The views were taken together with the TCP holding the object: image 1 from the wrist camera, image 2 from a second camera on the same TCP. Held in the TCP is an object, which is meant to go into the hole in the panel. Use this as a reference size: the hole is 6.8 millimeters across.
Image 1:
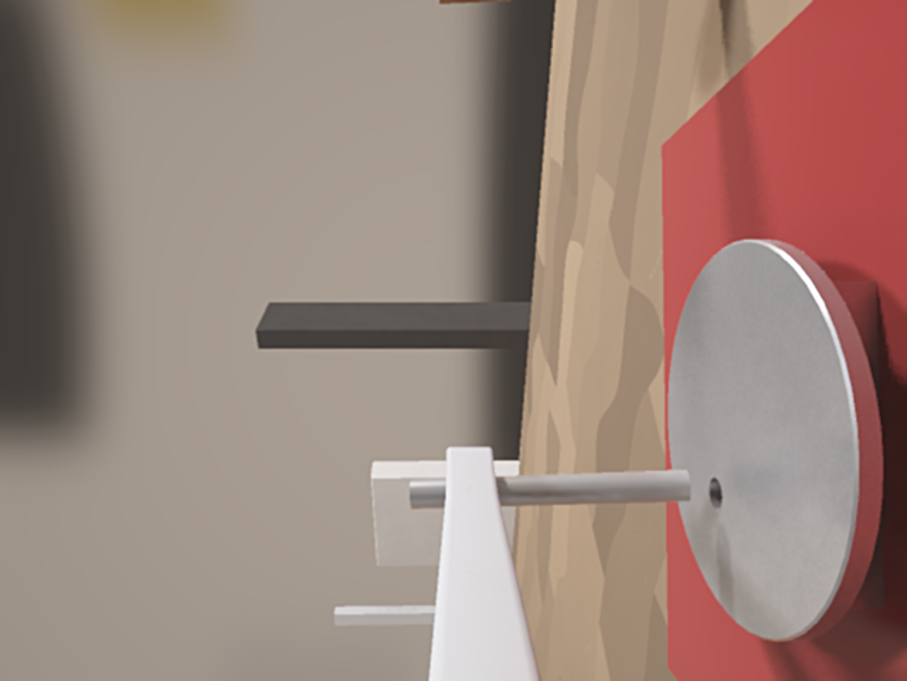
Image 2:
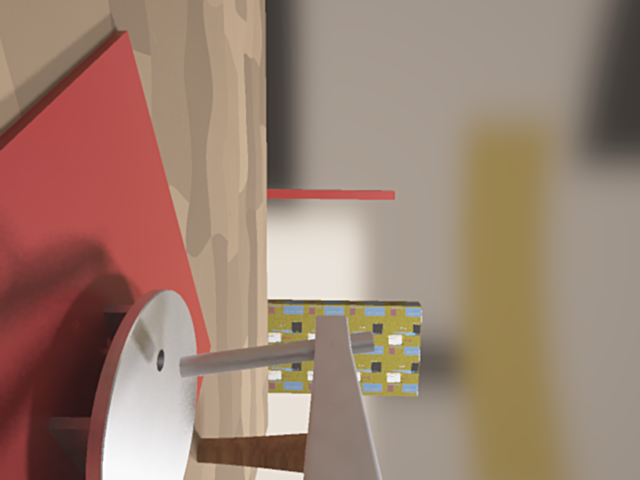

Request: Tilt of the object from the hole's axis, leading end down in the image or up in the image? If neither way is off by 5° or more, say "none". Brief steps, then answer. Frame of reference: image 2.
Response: Leading end at x=182, y=367
50 mm back along its center line: x=341, y=345
If it were straight, that would be at x=343, y=370
The difference has a component of 25.0 px up in the image
At about 3.3 px/mm, that's 25.0 / 3.3 = 7.6 mm
Its back end leans asin(7.6 / 50) = 9° that way, so its leading end points down in the image
=> Down
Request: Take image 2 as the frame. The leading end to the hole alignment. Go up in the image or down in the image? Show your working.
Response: Leading end at x=182, y=367, hole at x=160, y=360
Gap along the axis ≈ 6.5 mm
Pushed straight in, it lands at x=161, y=366
Its miss has a component of 6.5 px down in the image
Scale that way ≈ 3.36 px/mm
Offset = 6.5 / 3.36 = 1.9 mm
=> Up
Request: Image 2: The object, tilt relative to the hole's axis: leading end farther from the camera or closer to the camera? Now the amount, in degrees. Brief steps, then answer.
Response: If it were straight, the object would be seen about 73° from end-on
It's seen about 75° from end-on
Its back end leans 75 - 73 = 2° farther from the camera, so its leading end points closer to the camera
=> Closer, 2°
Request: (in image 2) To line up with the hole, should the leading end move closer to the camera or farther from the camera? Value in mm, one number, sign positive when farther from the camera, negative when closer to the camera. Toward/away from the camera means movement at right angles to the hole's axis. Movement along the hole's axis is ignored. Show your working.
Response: Image 2: leading end at x=182, y=367, hole at x=160, y=360
Image 1: leading end at x=687, y=485, hole at x=715, y=493
Let g be the gap along the axis, d the offset away from image 2's camera, and s the offset downward in image 2
s ≈ 1.9 mm
In image 2 it looks 6.5 mm out along the axis: 0.94 g + 0.33 d = 6.5
In image 1 it looks -1.7 mm across the axis (down is positive): -0.93 d - 0.37 s = -1.7
Solving: g = 6.5 mm, d = 1.1 mm
=> -1.1
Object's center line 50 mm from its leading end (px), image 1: x=456, y=492
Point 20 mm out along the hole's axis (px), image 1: x=623, y=494
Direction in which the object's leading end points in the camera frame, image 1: [0.99, -0.06, -0.12]
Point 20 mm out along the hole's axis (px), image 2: x=225, y=361
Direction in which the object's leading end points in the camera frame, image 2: [-0.99, 0.12, -0.06]
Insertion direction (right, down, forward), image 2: [-1.00, -0.01, 0.02]
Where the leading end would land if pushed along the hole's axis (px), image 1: x=717, y=485
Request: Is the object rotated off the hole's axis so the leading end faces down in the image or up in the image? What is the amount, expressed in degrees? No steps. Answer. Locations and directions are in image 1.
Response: Up, 1°
